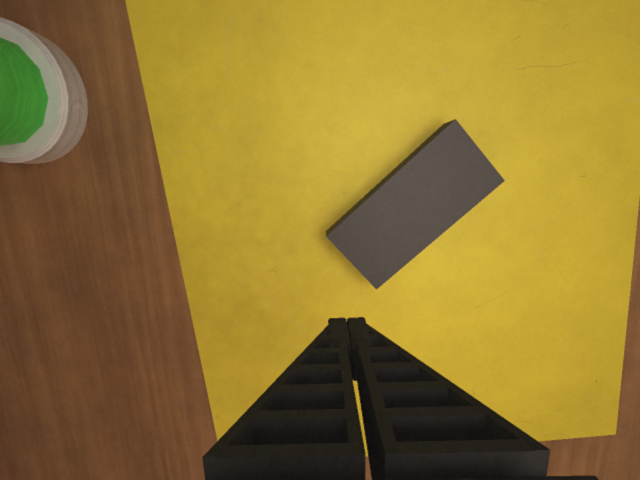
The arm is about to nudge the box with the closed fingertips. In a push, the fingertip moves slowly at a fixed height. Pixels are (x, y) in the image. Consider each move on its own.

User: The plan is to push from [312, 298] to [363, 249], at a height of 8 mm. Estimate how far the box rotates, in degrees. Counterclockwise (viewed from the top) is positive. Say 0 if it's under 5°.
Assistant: 0

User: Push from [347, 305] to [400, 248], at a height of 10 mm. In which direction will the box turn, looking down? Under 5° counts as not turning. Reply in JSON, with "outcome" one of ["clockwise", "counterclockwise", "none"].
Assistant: {"outcome": "counterclockwise"}

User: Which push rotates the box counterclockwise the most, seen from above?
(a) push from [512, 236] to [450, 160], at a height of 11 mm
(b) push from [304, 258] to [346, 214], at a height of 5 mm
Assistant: (a)
